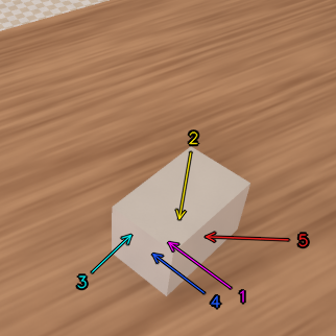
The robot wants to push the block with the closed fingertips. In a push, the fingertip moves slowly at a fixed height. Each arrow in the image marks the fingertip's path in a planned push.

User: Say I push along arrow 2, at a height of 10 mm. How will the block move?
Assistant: It slides along with almost no turn.
